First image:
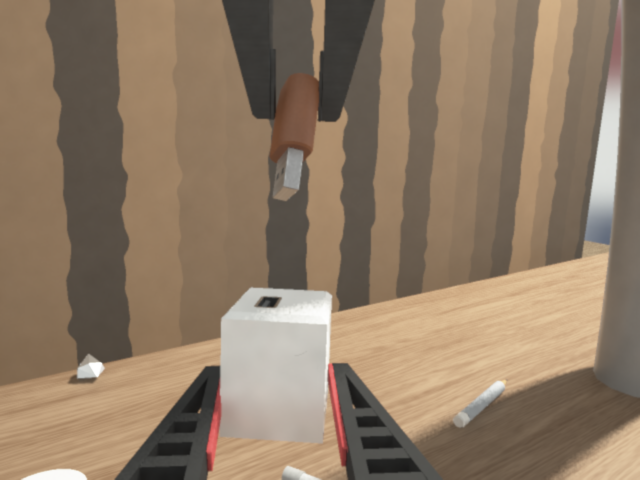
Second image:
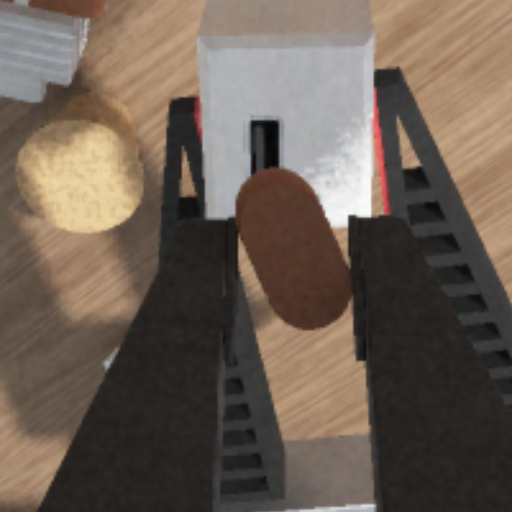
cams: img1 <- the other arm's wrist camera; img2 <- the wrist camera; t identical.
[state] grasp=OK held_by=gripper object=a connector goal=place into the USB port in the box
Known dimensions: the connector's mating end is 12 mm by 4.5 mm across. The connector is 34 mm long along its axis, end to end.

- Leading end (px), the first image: (285, 194)
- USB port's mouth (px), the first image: (268, 301)
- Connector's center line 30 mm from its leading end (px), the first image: (297, 100)
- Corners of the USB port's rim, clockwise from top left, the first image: (263, 296), (279, 297), (273, 307), (256, 306)
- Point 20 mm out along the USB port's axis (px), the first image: (270, 233)
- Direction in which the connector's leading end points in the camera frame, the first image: [-0.11, 0.97, -0.23]
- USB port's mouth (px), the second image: (264, 155)
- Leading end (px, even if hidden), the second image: (284, 226)
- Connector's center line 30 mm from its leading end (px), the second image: (294, 253)
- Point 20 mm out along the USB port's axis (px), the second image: (261, 207)
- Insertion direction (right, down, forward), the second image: [0.05, -0.46, 0.88]
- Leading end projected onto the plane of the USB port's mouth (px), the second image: (286, 142)
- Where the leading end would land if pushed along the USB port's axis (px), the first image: (281, 300)
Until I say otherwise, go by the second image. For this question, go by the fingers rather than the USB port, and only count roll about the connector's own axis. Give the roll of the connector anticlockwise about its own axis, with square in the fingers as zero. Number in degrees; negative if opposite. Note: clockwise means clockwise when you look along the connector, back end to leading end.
22
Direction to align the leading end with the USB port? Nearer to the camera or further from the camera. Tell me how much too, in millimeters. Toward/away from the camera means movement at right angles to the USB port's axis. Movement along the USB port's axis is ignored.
Further, 2.4 mm
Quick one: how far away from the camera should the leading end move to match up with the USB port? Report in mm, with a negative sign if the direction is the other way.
2.4
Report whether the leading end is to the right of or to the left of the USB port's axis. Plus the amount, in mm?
Right, 3.5 mm
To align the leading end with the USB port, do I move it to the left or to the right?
Left
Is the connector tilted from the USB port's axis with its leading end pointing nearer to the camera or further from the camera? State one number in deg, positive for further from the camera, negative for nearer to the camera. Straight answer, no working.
21
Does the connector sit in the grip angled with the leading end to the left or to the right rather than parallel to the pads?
Left
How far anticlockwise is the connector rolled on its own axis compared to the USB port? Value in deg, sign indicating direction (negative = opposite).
22
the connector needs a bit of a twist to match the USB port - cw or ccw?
cw
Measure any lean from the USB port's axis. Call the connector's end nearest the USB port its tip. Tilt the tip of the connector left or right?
Right
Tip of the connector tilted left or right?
Left
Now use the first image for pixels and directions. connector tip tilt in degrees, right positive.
-6
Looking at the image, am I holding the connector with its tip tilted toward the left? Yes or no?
Yes
